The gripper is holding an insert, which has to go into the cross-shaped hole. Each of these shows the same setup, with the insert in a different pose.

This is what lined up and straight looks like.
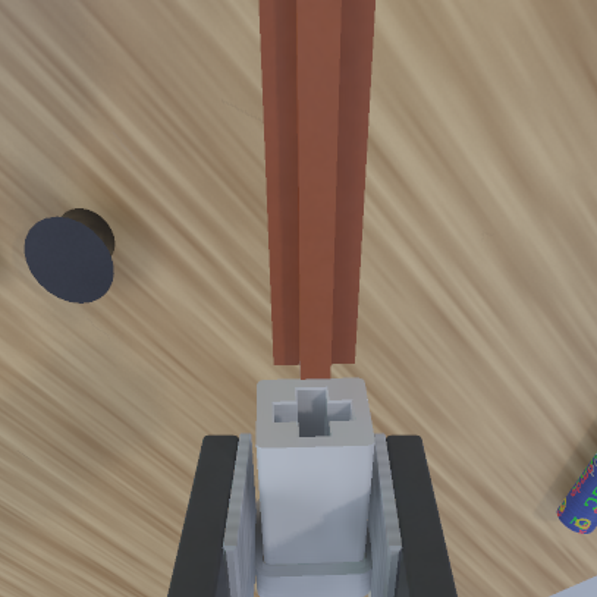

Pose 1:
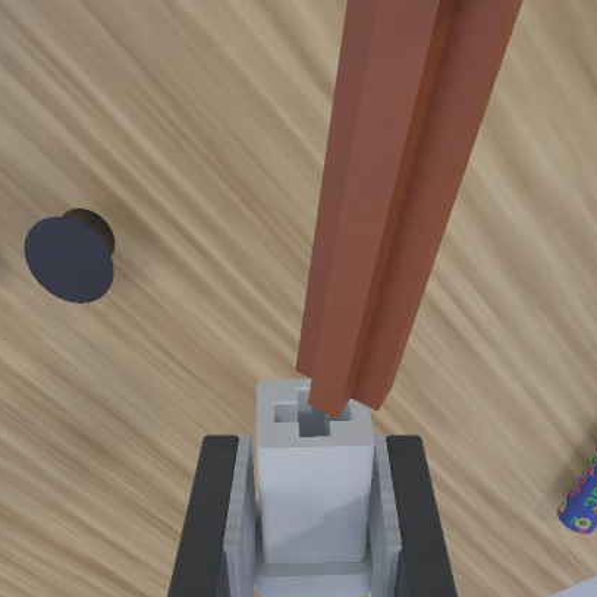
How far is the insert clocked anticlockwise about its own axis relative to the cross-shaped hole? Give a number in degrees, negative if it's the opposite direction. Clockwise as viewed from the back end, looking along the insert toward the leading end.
-30
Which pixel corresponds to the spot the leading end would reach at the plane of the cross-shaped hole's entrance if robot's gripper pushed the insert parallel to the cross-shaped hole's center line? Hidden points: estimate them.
[339, 467]

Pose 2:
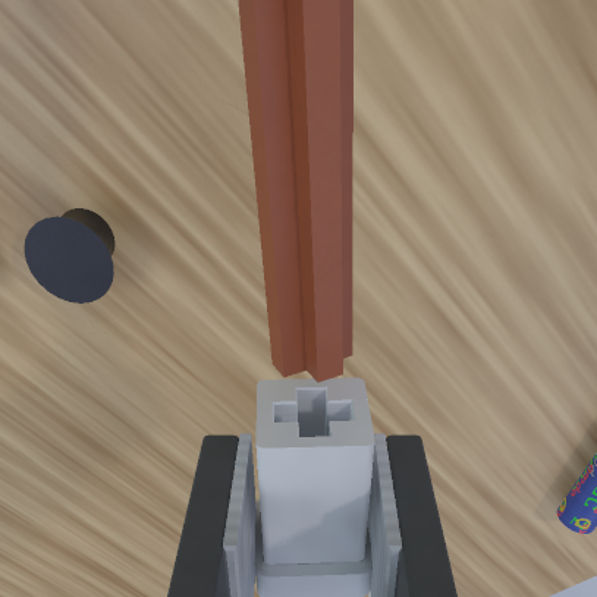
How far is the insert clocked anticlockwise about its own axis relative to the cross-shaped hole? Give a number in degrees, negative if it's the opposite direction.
24
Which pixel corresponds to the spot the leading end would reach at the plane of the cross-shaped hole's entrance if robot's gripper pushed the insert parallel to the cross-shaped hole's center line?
[312, 394]

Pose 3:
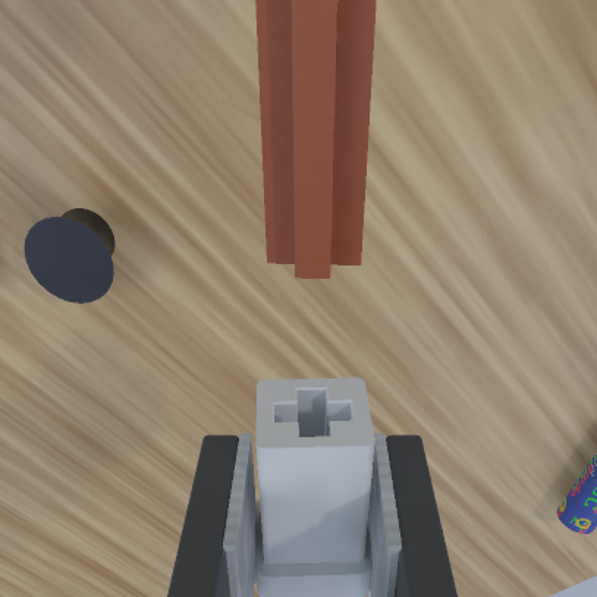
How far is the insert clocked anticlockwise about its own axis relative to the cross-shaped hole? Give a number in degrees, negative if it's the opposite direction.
-5
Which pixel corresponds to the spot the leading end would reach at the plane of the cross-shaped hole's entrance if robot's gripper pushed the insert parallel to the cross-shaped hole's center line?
[313, 421]

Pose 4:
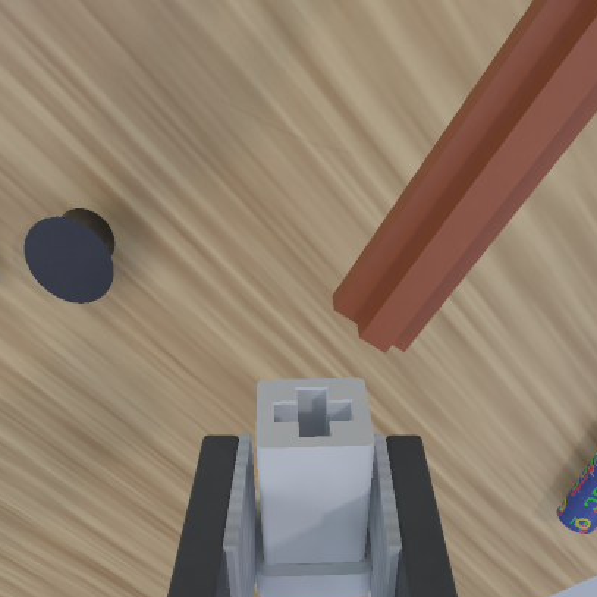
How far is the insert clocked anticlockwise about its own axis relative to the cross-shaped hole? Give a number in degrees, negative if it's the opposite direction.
-2
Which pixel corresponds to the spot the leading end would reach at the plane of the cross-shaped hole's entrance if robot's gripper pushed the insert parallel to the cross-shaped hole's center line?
[361, 420]

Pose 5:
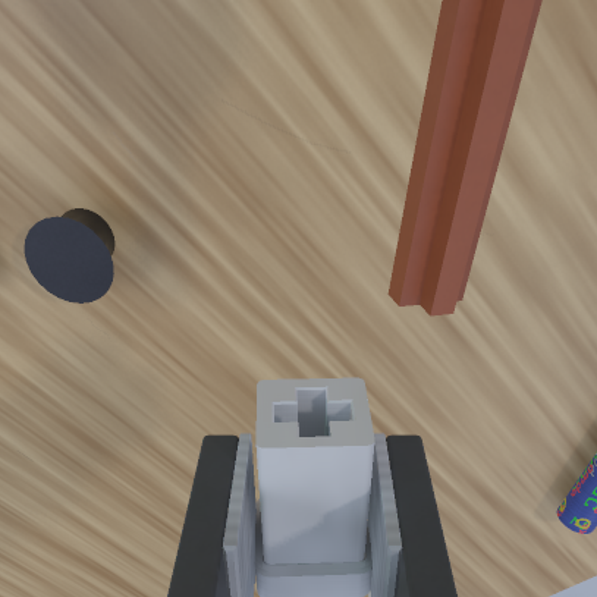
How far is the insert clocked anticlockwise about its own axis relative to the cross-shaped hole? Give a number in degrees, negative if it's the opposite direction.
18
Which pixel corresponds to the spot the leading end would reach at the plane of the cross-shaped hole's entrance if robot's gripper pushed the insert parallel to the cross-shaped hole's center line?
[418, 347]

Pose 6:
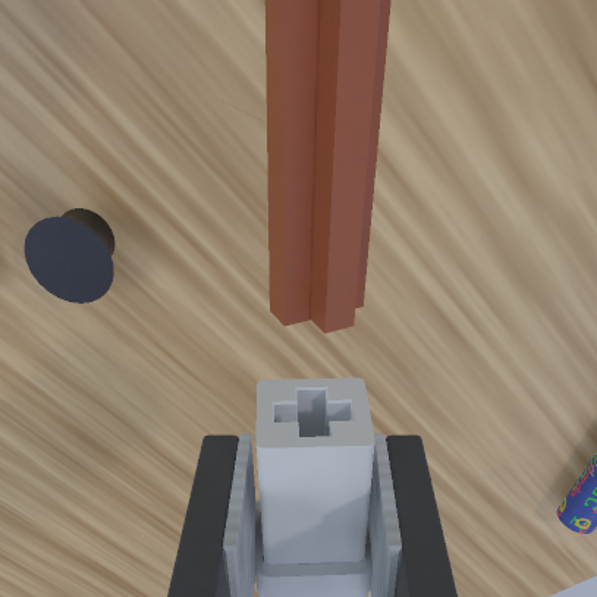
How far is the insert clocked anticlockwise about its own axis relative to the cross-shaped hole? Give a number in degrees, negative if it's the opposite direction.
26
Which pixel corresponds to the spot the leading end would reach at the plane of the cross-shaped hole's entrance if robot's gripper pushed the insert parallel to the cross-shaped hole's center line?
[315, 428]

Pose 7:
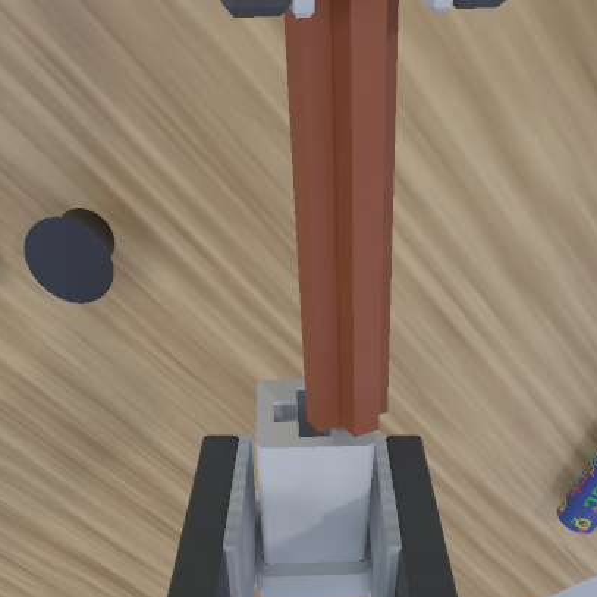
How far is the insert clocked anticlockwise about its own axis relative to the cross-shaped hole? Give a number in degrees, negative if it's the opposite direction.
24
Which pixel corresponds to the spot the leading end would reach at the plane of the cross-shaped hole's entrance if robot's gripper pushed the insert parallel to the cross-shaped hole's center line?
[347, 421]
